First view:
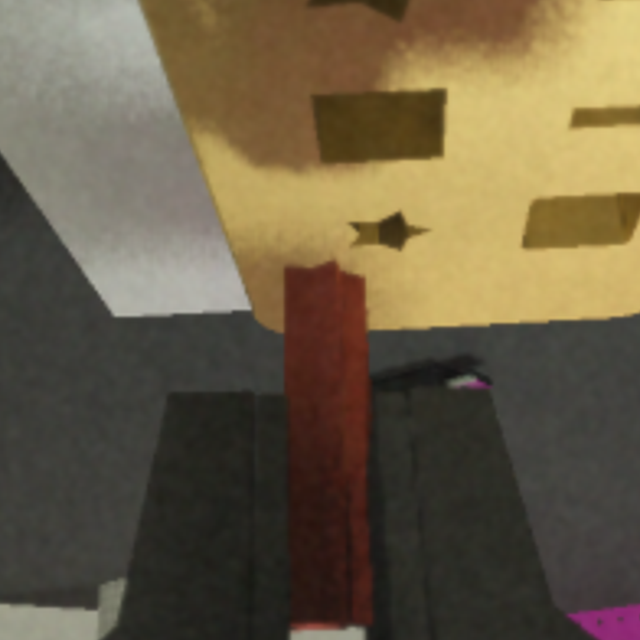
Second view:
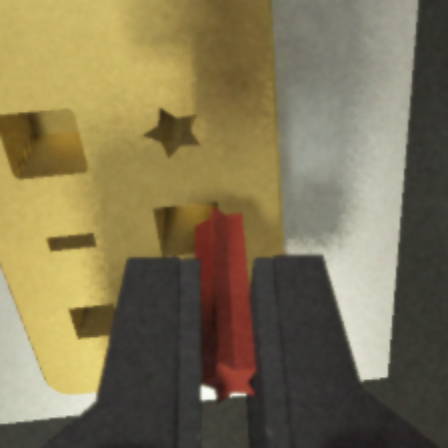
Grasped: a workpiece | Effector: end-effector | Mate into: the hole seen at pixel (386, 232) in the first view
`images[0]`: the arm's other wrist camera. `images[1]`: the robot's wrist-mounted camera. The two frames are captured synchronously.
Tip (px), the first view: (320, 277)
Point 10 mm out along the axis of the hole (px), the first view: (390, 322)
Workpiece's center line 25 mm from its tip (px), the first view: (327, 568)
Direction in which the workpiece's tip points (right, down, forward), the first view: [-0.06, -0.89, 0.45]
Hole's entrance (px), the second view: (173, 132)
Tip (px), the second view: (220, 225)
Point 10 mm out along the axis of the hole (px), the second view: (171, 167)
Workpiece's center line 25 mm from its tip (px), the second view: (227, 353)
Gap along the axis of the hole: 9.9 mm
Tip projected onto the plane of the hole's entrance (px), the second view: (218, 188)
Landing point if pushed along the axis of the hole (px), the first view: (318, 180)
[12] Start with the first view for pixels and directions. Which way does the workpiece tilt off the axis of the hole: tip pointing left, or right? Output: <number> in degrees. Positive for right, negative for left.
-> -0.3
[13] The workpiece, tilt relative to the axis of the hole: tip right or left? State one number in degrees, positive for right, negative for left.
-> -0.3
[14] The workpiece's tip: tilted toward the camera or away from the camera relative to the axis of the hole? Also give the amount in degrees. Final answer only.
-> 0.0 degrees
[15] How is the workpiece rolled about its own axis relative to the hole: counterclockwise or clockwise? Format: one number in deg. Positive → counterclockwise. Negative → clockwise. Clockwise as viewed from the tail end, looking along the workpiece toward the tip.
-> -6.7
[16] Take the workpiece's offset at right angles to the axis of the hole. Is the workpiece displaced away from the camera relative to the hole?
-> No
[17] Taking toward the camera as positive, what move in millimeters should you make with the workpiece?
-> -11.5 mm
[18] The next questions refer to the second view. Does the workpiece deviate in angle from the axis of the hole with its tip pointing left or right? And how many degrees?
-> Right, 0.3 degrees
